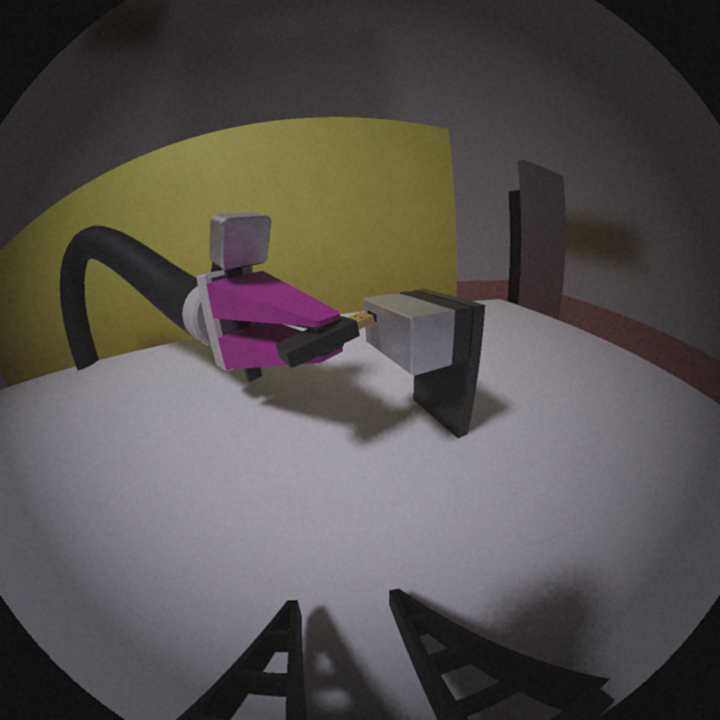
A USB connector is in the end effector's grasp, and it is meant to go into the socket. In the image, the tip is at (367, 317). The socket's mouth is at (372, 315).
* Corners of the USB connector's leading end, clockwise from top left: (360, 311), (373, 314), (374, 322), (362, 319)
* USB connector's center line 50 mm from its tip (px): (285, 355)
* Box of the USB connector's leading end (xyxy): [360, 311, 374, 322]
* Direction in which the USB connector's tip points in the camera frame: [0.80, -0.42, 0.43]
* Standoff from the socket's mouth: 4 mm
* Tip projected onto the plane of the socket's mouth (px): (374, 315)
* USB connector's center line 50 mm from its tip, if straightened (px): (276, 334)
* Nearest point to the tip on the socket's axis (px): (365, 317)
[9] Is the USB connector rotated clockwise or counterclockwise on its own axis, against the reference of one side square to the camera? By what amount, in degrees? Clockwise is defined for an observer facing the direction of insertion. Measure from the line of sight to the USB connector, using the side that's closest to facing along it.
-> Clockwise, 23°
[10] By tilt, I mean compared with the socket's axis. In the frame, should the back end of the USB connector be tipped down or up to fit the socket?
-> up
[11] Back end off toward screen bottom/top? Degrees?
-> Toward screen bottom, 12°
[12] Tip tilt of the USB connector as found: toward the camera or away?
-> As found, the tip is tilted 10° away from the camera.
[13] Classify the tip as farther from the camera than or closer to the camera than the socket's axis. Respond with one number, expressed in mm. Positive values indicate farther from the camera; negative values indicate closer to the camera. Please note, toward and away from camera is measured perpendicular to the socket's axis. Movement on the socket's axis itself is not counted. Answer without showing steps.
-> -3
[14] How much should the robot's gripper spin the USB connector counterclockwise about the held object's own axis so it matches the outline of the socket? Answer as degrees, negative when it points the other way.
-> 0
